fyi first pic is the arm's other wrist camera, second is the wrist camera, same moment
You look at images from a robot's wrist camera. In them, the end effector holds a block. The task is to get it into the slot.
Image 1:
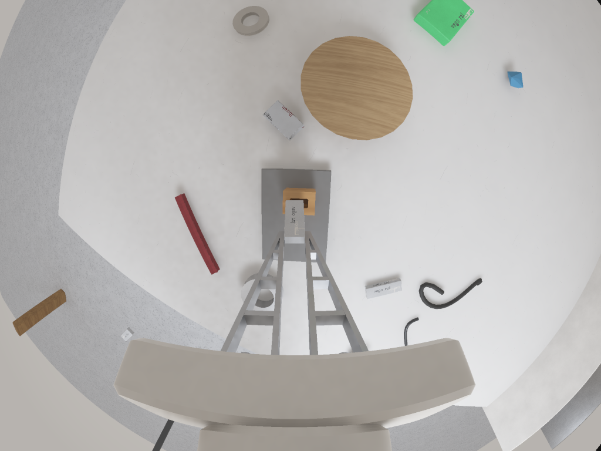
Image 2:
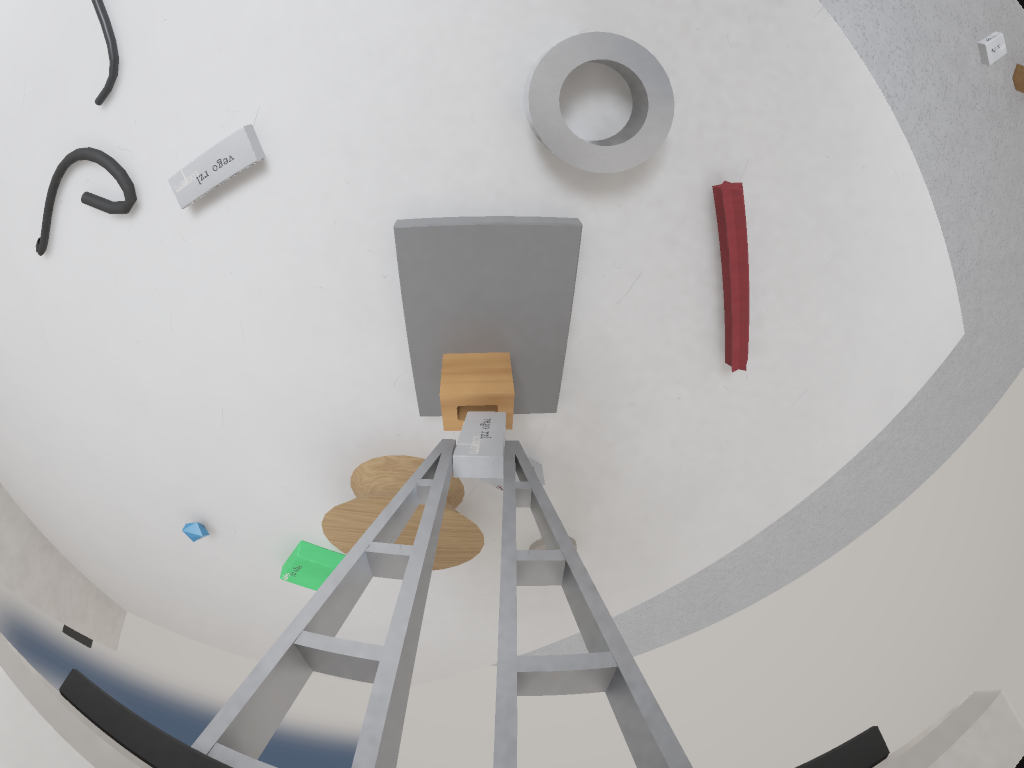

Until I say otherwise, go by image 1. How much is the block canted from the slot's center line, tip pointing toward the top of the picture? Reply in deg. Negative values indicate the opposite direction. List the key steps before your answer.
Tip at (294, 203)
30 mm back along its center line: (294, 229)
If it were straight, that would be at (290, 211)
The difference has a component of 19.6 px toward the bottom of the picture
At about 1.4 px/mm, that's 19.6 / 1.4 = 14.0 mm
Its back end leans asin(14.0 / 30) = 28° that way, so its tip points toward the top of the picture
Answer: 28

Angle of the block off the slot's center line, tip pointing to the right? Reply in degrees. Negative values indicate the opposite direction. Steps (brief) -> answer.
Tip at (294, 203)
30 mm back along its center line: (294, 229)
If it were straight, that would be at (290, 211)
The difference has a component of 3.2 px to the right
At about 1.44 px/mm, that's 3.2 / 1.44 = 2.2 mm
Its back end leans asin(2.2 / 30) = 4° that way, so its tip points to the left
Answer: -4

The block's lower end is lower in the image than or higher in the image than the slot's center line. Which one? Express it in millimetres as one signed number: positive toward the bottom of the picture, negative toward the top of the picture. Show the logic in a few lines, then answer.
Tip at (294, 203), slot at (298, 203)
Gap along the axis ≈ 3.4 mm
Pushed straight in, it lands at (294, 202)
Its miss has a component of 0.6 px toward the top of the picture
Scale that way ≈ 1.21 px/mm
Offset = 0.6 / 1.21 = 0.5 mm
Answer: -0.5

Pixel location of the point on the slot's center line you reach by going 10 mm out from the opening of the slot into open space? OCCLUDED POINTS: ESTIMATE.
(298, 205)

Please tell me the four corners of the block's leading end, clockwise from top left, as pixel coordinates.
(285, 200), (303, 200), (303, 206), (285, 206)

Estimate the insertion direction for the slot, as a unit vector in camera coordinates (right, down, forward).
[0.08, -0.27, 0.96]

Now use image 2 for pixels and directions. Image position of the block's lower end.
(486, 420)

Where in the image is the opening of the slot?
(477, 412)

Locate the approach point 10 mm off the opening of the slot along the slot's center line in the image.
(478, 433)

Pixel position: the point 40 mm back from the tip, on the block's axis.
(478, 467)

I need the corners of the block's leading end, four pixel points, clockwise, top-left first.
(467, 411), (506, 411), (505, 429), (467, 428)

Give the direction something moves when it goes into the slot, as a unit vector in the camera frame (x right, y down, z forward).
[-0.06, -0.66, 0.75]

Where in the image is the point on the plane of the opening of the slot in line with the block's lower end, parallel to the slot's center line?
(486, 413)
